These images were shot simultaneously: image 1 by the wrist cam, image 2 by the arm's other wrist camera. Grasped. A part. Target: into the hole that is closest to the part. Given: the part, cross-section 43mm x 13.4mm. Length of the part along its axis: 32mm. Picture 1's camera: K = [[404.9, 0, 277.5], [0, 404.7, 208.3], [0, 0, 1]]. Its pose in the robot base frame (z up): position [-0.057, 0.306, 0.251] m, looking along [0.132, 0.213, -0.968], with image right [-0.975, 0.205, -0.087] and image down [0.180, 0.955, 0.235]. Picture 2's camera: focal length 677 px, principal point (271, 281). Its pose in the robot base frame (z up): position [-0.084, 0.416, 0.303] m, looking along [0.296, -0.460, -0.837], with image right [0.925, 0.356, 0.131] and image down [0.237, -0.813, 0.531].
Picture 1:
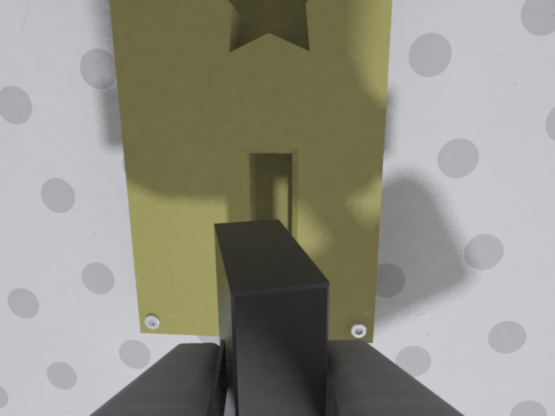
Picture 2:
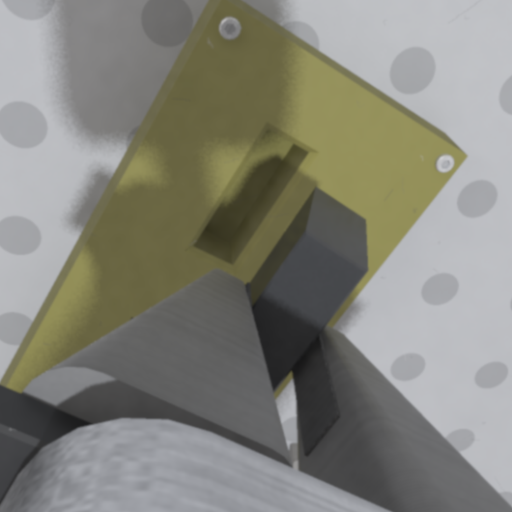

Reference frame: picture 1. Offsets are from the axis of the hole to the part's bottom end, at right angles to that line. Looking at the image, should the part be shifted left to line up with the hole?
Yes

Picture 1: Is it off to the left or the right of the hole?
right

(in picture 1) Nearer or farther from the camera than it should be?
farther

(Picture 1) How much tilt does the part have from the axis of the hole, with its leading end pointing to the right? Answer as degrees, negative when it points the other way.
-16.8

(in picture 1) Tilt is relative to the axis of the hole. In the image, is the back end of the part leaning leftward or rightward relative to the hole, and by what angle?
Rightward, 16.8°
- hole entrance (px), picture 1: (270, 218)
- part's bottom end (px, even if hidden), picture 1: (249, 314)
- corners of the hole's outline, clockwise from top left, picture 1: (248, 153), (292, 153), (291, 278), (250, 277)
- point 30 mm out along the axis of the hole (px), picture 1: (259, 246)
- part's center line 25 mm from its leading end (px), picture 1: (272, 391)
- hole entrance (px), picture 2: (250, 203)
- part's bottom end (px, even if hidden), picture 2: (288, 276)
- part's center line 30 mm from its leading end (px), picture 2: (273, 334)
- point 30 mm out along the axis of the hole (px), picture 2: (261, 252)
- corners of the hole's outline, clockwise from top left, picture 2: (268, 131), (310, 154), (233, 268), (193, 249)
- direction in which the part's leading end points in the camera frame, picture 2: [0.12, -0.37, 0.92]
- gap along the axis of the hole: 53.8 mm
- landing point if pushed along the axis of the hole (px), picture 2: (260, 182)
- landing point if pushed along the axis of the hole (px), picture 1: (273, 239)
